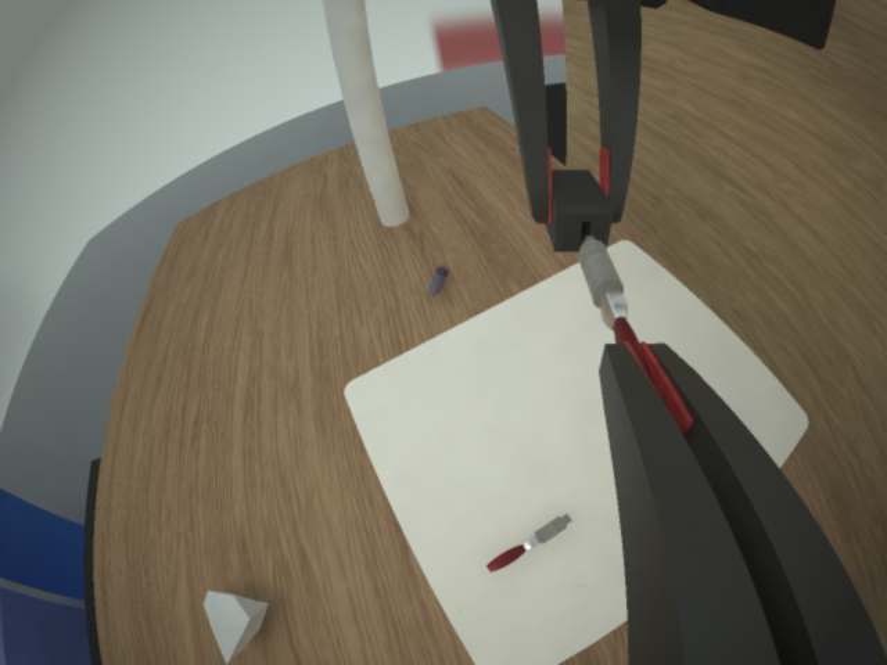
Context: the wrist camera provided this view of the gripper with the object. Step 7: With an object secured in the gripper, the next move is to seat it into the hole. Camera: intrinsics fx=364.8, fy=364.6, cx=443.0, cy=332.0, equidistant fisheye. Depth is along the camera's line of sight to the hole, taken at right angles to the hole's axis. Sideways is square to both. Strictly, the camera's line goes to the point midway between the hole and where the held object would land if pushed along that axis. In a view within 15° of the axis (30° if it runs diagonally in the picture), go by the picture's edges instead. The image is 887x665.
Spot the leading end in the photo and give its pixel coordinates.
(587, 244)
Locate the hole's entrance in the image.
(585, 230)
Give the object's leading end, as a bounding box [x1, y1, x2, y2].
[582, 235, 592, 252]
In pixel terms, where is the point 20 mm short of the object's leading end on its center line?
(600, 274)
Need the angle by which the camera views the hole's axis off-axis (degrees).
35 deg
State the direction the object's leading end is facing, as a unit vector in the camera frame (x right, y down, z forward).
[0.06, -0.73, 0.68]
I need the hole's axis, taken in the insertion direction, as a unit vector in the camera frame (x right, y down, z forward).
[0.06, -0.73, 0.68]
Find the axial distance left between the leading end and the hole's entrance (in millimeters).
4 mm
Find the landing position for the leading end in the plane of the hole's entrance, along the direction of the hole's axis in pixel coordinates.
(585, 238)
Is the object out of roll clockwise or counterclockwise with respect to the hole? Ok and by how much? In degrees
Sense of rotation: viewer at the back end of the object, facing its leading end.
Clockwise, 3 deg
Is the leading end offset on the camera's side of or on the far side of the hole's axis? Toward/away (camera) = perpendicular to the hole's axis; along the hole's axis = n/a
Far side
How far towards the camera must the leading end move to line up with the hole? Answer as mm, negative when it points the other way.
3
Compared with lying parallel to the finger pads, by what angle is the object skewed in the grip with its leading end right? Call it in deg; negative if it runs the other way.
0
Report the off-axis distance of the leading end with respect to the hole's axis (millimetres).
4 mm
